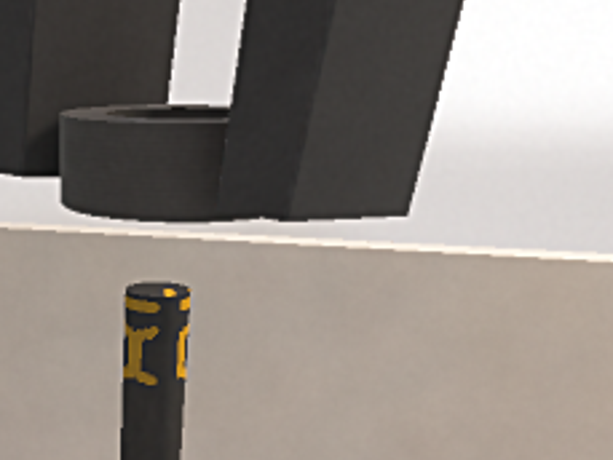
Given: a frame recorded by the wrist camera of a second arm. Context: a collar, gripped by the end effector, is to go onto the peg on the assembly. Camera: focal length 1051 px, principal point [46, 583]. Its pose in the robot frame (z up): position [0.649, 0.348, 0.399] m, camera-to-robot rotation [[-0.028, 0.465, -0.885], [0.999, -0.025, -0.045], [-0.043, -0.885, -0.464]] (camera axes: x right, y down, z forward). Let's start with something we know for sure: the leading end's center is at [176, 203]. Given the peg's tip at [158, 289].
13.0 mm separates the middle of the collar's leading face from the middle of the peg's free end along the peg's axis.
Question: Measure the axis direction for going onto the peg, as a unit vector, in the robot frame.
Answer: [-0.01, -0.04, -1.00]
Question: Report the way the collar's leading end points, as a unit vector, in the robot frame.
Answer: [-0.01, -0.04, -1.00]
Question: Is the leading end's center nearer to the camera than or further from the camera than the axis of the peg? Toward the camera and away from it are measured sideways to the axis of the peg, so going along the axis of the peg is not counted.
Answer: Nearer
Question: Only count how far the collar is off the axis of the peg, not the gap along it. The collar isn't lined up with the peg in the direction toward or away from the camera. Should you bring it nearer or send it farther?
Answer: Farther
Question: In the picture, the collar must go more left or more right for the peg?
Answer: More left
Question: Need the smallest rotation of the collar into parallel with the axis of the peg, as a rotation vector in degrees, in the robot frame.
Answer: [0, 0, 0]
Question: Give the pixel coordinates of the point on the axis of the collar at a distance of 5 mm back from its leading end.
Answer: [179, 149]
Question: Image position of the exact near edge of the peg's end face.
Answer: [157, 296]
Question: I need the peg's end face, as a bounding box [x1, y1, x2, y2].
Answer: [125, 282, 190, 296]
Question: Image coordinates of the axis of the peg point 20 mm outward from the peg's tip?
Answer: [165, 111]
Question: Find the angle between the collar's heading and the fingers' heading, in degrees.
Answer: 6
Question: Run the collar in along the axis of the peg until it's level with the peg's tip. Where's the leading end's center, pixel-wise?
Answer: [170, 333]
